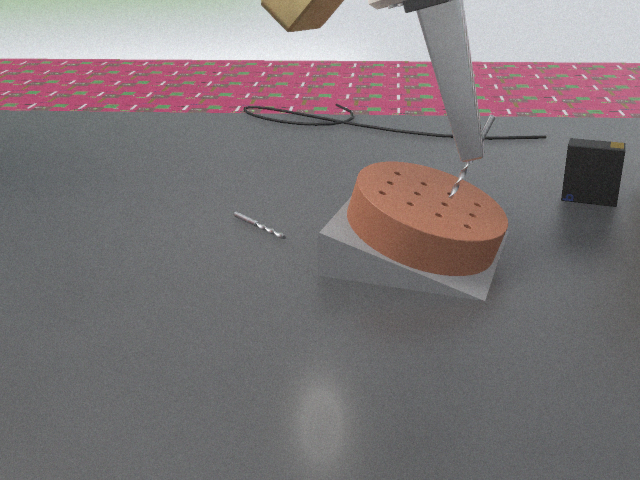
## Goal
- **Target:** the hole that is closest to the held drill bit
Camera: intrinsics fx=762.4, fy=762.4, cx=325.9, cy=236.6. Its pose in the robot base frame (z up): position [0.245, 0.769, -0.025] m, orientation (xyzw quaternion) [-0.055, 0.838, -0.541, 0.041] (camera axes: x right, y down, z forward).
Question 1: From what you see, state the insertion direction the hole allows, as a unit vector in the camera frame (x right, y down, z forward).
[-0.25, 0.84, 0.48]

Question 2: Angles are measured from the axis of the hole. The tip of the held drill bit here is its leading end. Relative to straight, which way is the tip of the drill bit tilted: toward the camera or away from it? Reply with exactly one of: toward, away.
toward

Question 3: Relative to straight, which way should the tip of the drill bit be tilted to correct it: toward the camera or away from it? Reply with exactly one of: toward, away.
away

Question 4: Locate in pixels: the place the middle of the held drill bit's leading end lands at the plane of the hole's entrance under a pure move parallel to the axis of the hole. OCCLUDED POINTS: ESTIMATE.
x=447, y=205

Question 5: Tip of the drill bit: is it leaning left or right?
Left.

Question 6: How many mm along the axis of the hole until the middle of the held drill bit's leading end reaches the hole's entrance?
5.0 mm

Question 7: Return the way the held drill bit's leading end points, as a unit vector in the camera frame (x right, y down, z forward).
[-0.41, 0.87, 0.28]

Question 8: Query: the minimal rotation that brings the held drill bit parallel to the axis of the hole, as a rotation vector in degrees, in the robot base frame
[-12, 8, -4]

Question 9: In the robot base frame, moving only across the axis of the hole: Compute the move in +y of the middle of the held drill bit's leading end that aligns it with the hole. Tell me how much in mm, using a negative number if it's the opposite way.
-0.9

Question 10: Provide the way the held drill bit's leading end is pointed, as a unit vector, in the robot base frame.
[0.40, 0.16, -0.90]

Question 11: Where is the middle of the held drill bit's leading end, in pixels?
x=450, y=197

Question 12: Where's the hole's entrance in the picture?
x=445, y=204

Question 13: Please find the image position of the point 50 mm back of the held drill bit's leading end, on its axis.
x=491, y=117

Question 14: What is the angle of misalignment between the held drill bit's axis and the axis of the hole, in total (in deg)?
15.0 degrees
